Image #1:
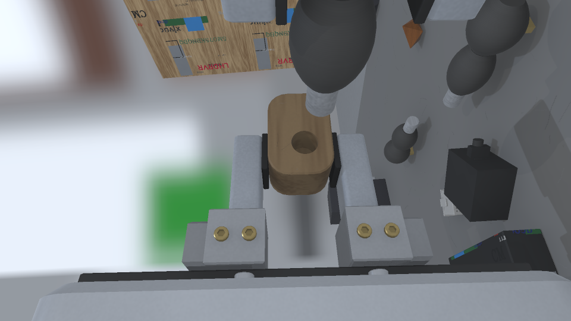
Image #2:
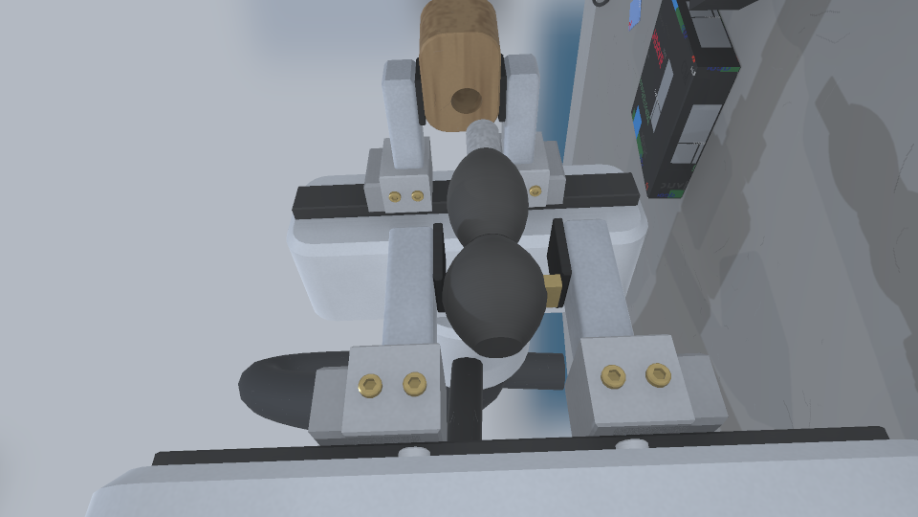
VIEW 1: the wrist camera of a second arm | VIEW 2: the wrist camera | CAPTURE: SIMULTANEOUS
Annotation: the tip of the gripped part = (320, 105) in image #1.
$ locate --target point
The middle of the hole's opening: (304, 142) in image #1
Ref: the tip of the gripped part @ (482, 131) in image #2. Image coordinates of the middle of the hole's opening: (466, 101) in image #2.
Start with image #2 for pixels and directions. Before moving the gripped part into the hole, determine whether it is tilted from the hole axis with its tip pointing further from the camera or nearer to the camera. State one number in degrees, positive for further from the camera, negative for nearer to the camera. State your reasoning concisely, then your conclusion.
If it were straight, the gripped part would be seen about 41° from end-on
It's seen about 41° from end-on
Its rear end leans 41 - 41 = 0°
Answer: 0
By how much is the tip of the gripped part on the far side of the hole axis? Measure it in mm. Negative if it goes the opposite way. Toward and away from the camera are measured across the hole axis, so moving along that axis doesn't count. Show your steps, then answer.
Image #2: tip at (482, 131), hole at (466, 101)
Image #1: tip at (320, 105), hole at (304, 142)
Let g be the gap along the axis, d the offset away from image #2's camera, and s the offset to the right in image #2
s ≈ 4.0 mm
In image #2 it looks 8.4 mm out along the axis: 0.62 g + 0.79 d - 0.02 s = 8.4
In image #1 it looks 12.0 mm out along the axis: 0.52 g - 0.84 d + 0.16 s = 12.0
Solving: g = 17.3 mm, d = -2.8 mm
Answer: -2.8
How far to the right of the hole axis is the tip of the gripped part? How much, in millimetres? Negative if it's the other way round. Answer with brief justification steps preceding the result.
Tip at (482, 131), hole at (466, 101)
Gap along the axis ≈ 17.4 mm
Pushed straight in, it lands at (479, 92)
Its miss has a component of 13.1 px to the right
Scale that way ≈ 3.3 px/mm
Offset = 13.1 / 3.3 = 4.0 mm
Answer: 4.0
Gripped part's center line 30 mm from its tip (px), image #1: (333, 26)
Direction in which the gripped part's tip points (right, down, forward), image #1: [-0.01, 0.46, 0.89]
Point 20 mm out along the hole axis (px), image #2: (469, 146)
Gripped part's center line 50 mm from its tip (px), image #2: (493, 280)
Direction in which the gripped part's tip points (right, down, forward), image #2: [-0.03, -0.82, 0.58]
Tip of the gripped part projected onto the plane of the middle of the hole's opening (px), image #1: (315, 134)
